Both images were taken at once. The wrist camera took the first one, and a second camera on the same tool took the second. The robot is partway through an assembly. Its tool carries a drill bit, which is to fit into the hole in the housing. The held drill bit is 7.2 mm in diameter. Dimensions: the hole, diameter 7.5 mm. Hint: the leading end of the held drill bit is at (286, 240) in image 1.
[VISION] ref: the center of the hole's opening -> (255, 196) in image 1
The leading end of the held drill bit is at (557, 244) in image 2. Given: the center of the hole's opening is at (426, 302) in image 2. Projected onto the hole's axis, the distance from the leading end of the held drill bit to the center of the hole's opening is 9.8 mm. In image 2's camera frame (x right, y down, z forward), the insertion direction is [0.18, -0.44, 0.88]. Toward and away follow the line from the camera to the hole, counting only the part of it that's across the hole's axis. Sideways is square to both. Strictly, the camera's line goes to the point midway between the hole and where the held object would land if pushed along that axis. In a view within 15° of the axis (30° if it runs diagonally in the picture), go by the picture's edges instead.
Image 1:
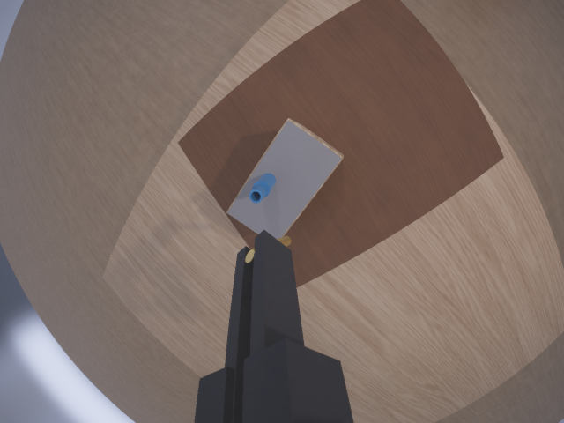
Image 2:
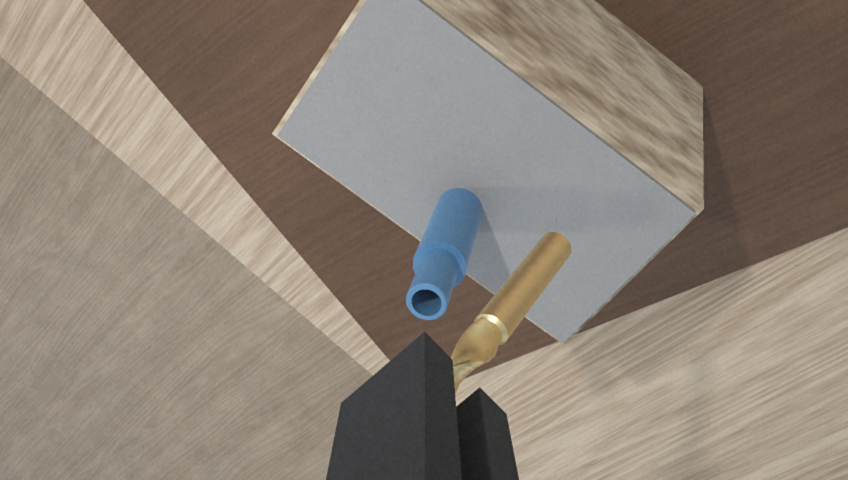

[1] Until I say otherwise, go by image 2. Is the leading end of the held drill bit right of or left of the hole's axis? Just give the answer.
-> right

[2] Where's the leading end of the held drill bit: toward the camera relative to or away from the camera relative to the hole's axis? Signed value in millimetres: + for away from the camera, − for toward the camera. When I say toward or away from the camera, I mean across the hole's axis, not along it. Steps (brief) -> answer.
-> Image 2: leading end at (557, 244), hole at (426, 302)
Image 1: leading end at (286, 240), hole at (255, 196)
Let g be the gap along the axis, d the offset away from image 2's camera, and s the offset to the right in image 2
s ≈ 26.0 mm
In image 2 it looks -21.2 mm out along the axis: 0.53 g + 0.84 d - 0.1 s = -21.2
In image 1 it looks 37.5 mm across the axis (right is positive): -0.87 d + 0.49 s = 37.5
Solving: g = 10.0 mm, d = -28.5 mm
Answer: -28.5

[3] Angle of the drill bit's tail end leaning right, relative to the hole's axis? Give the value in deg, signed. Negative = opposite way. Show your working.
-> Leading end at (557, 244)
30 mm back along its center line: (495, 323)
If it were straight, that would be at (550, 316)
The difference has a component of 50.3 px left
At about 5.35 px/mm, that's 50.3 / 5.35 = 9.4 mm
Its tail end leans asin(9.4 / 30) = 18° that way, so its leading end points right
Answer: -18

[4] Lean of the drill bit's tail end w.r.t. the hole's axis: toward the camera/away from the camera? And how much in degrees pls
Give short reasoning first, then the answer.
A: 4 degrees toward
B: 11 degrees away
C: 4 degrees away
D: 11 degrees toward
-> Leading end at (557, 244)
30 mm back along its center line: (495, 323)
If it were straight, that would be at (550, 316)
The difference has a component of 25.6 px away from the camera
At about 4.53 px/mm, that's 25.6 / 4.53 = 5.7 mm
Its tail end leans asin(5.7 / 30) = 11° that way, so its leading end points toward the camera
Answer: B
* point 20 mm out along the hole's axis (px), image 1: (249, 204)
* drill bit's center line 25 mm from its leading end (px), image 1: (277, 244)
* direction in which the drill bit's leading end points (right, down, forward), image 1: [0.25, 0.01, 0.97]
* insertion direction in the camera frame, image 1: [0.12, -0.33, 0.94]
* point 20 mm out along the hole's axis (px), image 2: (410, 347)
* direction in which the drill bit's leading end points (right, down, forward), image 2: [0.50, -0.50, 0.71]
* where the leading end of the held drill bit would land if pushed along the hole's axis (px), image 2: (559, 225)
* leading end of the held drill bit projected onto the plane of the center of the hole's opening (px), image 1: (287, 235)
